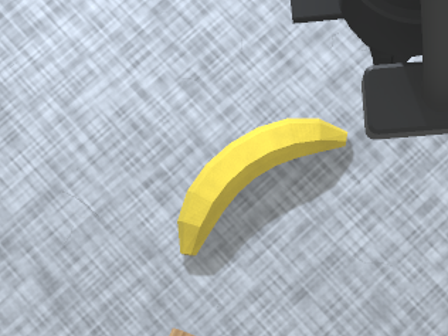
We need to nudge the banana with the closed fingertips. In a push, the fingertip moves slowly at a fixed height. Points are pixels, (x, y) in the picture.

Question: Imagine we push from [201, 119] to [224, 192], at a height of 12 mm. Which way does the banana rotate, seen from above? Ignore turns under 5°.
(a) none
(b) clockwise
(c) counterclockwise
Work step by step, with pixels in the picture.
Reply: In the picture, it goes mostly down.
The center of mass is at [248, 168].
The push's line passes left of the center of mass.
Pushing down, left of the center of mass, turns it counterclockwise.
Answer: c
